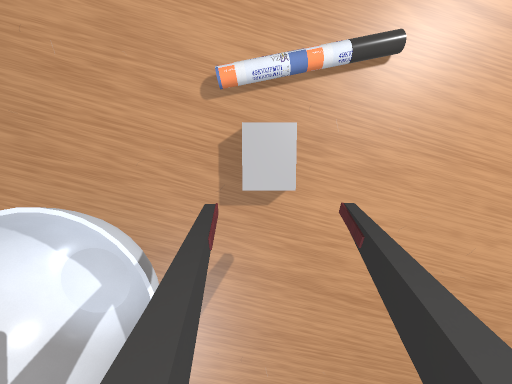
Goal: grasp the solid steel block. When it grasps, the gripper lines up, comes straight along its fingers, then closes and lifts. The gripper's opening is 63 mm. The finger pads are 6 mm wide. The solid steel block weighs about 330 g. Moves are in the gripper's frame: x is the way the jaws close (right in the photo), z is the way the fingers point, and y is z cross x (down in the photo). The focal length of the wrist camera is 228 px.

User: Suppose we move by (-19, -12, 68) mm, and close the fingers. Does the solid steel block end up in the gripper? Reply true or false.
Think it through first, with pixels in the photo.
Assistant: Open fingertips: (201, 141) and (287, 141)
Their height above the table: 18 mm
Way in: a finger hits the solid steel block at (289, 148).
Answer: false

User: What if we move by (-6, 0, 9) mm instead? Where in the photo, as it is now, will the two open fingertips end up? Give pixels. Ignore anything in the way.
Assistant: (208, 198) and (322, 197)

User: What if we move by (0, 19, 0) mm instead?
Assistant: (220, 236) and (332, 234)
